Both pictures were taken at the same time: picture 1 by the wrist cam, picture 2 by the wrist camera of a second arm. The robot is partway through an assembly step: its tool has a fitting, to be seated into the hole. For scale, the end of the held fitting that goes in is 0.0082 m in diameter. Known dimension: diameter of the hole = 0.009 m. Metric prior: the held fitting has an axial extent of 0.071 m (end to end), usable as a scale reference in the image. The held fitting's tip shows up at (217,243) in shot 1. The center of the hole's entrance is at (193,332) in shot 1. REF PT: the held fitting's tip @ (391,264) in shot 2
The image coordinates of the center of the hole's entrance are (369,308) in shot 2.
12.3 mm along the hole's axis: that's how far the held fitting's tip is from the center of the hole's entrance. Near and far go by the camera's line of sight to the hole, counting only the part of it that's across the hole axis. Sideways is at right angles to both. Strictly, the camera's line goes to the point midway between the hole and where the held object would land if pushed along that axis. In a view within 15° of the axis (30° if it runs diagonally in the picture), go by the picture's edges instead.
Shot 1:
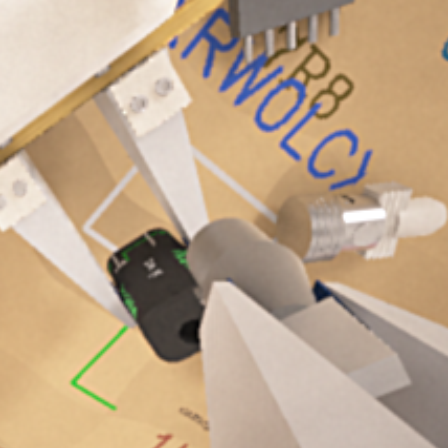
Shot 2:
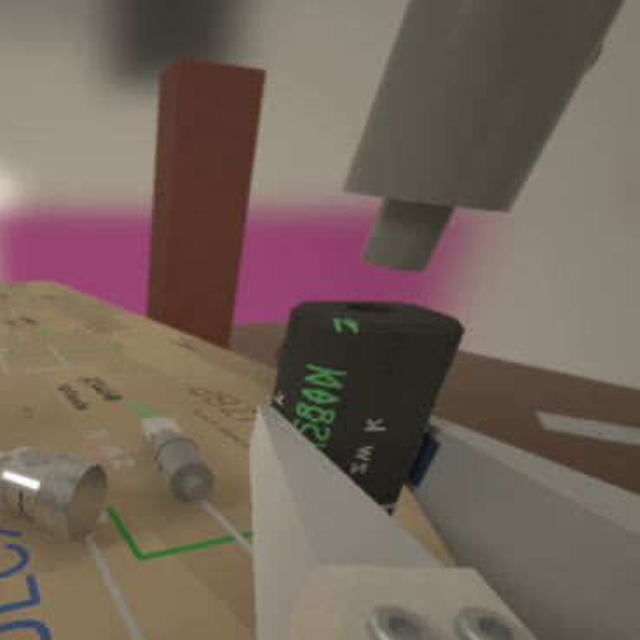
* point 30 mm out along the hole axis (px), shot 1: (233,386)
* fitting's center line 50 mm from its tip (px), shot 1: (288,327)
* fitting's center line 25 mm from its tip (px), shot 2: (496,26)
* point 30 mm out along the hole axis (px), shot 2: (418,139)
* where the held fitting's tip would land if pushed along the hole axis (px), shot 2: (365,350)
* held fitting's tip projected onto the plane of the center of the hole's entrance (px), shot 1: (200,229)
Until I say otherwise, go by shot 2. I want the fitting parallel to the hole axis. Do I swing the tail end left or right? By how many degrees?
left, 7 deg
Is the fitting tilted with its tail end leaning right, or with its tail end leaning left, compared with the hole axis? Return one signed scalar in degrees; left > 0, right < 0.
-7
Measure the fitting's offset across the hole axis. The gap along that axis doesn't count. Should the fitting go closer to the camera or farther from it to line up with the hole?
Farther
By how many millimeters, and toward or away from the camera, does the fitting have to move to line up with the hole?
34 mm away from the camera.
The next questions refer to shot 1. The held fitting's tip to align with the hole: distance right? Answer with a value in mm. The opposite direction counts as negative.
-21
